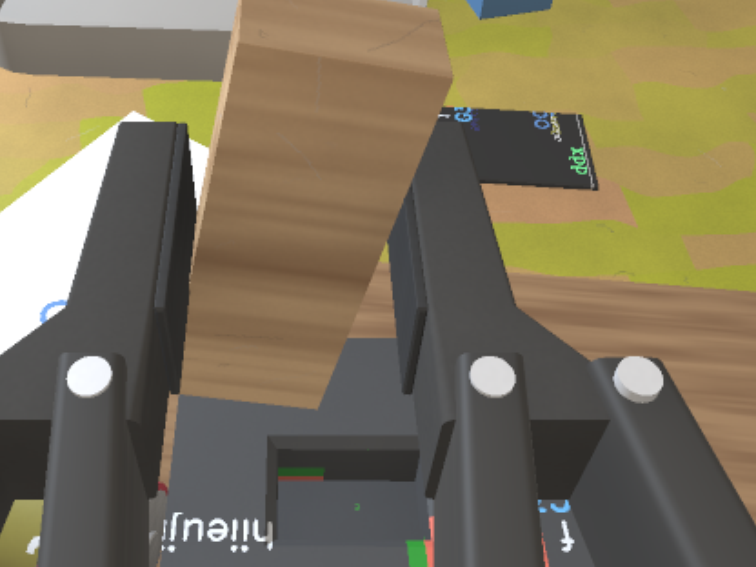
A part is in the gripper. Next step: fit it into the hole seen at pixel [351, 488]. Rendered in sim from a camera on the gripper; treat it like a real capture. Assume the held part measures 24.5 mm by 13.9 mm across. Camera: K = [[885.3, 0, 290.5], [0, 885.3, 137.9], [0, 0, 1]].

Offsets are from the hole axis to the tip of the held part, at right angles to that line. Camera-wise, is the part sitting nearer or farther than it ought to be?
farther
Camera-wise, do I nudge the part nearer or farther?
nearer
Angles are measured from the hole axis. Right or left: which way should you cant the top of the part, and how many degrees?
Left, 12 degrees
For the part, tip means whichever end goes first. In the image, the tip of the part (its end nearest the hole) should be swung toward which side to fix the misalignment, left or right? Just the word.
right
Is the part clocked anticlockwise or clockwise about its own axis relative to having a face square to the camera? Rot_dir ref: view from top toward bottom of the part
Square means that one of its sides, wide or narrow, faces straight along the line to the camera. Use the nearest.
Anticlockwise
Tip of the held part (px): (245, 364)
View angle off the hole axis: 27°
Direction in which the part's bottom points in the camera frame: [-0.20, 0.73, 0.65]
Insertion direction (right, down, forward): [0.00, 0.75, 0.66]
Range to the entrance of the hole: 18.2 cm
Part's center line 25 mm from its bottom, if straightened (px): (239, 267)
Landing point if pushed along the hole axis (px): (251, 468)
